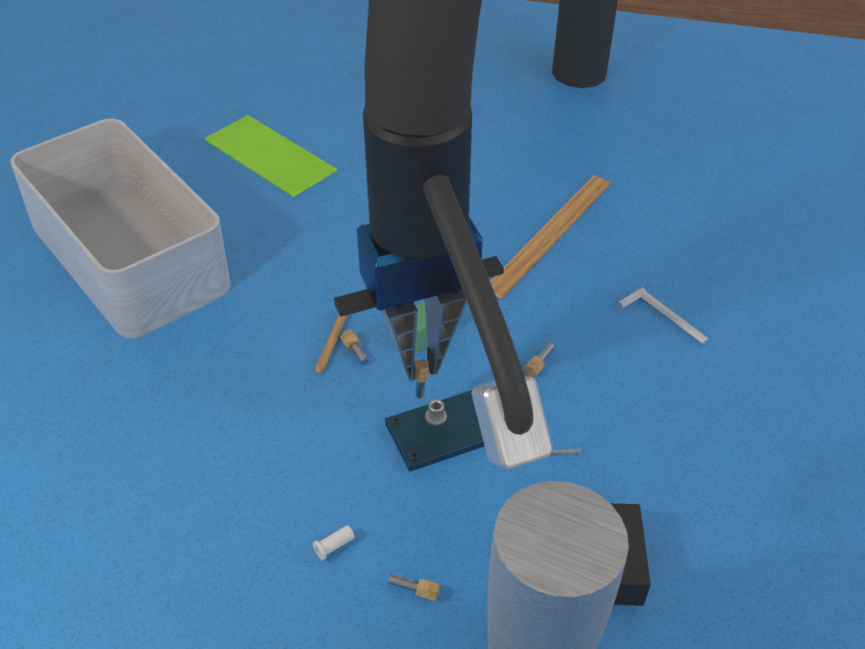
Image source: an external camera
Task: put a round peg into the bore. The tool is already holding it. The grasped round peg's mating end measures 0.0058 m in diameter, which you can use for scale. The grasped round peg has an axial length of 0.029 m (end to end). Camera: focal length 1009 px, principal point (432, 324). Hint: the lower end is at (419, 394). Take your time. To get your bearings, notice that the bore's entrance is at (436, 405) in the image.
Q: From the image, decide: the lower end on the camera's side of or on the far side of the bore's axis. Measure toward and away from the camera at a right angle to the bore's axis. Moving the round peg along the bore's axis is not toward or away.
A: Far side
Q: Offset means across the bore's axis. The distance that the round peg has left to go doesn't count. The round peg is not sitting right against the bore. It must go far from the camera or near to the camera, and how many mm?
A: Near to the camera, by 6.3 mm.
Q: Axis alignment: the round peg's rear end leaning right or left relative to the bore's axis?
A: Right
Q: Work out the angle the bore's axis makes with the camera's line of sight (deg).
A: 40
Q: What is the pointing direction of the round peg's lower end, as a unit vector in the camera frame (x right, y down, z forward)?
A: [-0.05, 0.70, 0.71]
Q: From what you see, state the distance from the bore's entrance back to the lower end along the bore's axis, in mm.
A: 2.2
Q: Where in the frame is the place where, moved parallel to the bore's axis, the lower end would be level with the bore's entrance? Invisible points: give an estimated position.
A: (419, 397)
